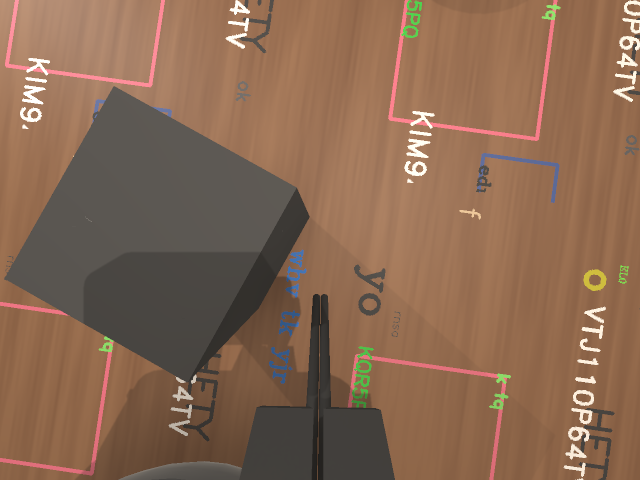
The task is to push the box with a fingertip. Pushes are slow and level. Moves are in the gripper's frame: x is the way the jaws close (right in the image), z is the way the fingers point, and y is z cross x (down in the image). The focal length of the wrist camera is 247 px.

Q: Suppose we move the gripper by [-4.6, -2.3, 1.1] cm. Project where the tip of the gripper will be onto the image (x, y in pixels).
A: [215, 245]

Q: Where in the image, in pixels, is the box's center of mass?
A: [212, 236]

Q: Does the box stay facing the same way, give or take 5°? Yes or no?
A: Yes

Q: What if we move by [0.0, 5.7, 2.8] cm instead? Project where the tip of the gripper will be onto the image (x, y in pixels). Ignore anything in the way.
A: [319, 348]

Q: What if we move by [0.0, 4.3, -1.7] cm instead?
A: [318, 410]

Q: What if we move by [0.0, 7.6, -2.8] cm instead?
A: [317, 478]

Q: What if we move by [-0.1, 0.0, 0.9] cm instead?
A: [317, 292]
